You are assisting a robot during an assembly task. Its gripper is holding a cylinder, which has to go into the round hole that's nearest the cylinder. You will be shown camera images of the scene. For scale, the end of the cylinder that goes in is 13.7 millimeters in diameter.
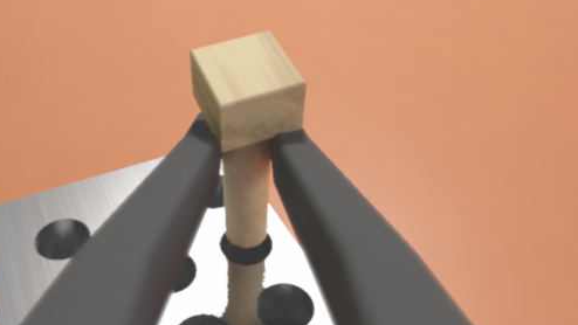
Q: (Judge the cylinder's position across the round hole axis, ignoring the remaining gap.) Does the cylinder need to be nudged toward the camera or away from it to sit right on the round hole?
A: Toward it
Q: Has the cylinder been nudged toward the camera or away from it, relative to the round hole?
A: Away from it
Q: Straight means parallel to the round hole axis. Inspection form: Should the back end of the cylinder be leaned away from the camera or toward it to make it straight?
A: The back end should be leaned 8° away from the camera.
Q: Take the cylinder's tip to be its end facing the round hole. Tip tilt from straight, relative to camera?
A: 8° away from the camera.
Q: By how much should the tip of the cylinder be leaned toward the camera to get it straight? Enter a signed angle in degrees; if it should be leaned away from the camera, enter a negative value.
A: 8°
